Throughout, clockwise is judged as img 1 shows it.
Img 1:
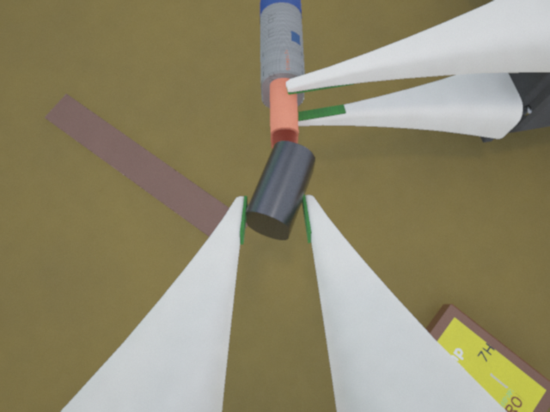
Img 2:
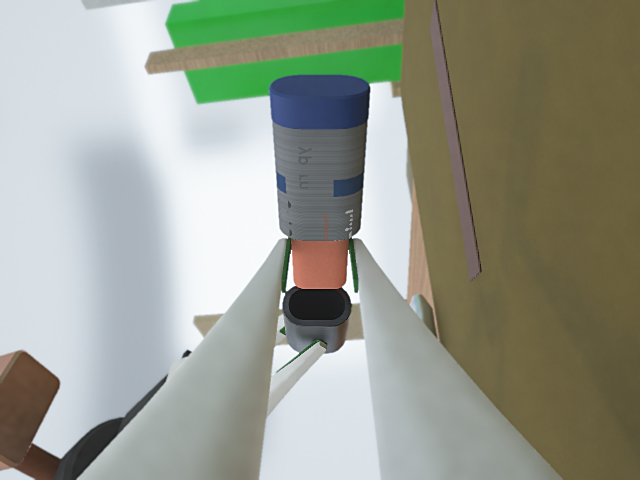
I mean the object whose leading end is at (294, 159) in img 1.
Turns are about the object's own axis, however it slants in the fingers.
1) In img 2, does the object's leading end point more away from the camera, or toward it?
toward
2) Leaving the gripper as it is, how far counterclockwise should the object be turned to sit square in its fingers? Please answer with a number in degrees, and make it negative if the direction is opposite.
0.2
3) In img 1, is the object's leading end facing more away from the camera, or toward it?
away
